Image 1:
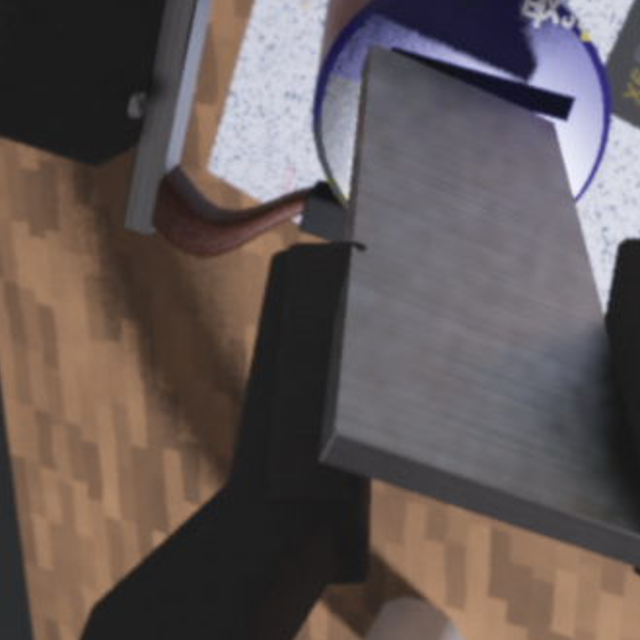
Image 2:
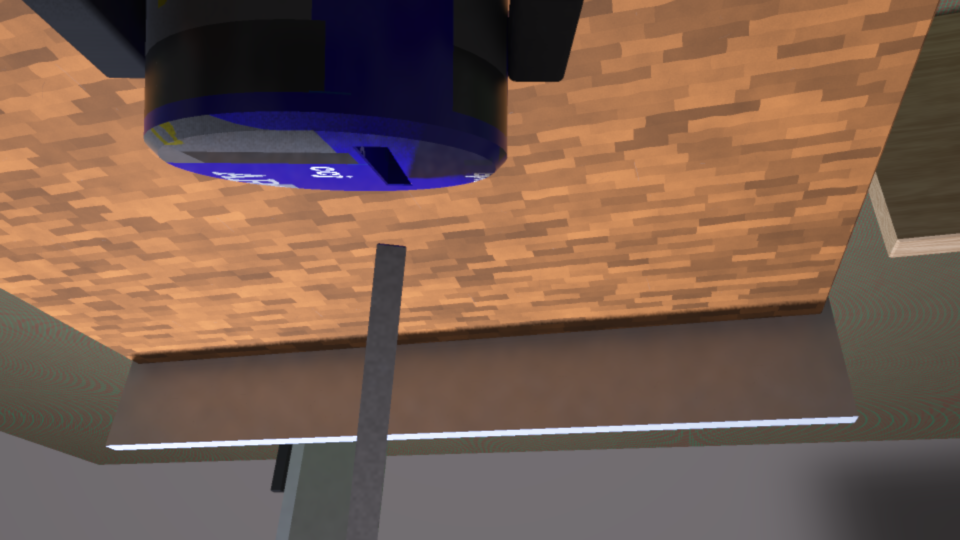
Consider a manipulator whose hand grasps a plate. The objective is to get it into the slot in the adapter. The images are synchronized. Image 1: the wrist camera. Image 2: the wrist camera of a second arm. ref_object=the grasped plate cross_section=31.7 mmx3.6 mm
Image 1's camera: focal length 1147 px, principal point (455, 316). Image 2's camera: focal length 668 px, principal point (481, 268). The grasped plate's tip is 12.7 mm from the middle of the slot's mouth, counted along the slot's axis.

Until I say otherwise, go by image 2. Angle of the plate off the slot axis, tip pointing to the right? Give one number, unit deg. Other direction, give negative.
+5.1
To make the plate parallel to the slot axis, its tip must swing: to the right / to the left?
Left
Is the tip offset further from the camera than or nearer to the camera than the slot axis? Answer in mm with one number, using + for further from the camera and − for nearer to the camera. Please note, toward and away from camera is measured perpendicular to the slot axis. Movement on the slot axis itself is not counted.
-5.0
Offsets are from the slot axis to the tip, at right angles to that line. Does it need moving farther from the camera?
Yes.
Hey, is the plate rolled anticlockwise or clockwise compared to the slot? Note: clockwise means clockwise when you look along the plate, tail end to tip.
Clockwise
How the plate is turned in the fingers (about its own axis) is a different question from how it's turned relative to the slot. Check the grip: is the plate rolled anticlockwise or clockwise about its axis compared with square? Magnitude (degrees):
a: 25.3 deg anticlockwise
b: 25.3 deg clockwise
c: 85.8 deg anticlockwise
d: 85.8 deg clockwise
b
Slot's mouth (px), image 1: (481, 84)
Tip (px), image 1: (460, 92)
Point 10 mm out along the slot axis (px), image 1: (486, 102)
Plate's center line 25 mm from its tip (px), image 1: (466, 159)
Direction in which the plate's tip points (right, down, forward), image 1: [-0.03, -0.54, 0.84]
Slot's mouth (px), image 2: (387, 169)
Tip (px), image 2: (390, 251)
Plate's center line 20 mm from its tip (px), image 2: (375, 390)
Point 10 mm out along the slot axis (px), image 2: (386, 235)
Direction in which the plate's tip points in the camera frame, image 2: [0.10, -0.99, 0.04]
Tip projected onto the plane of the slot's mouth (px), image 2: (391, 163)
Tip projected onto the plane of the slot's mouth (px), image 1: (455, 70)
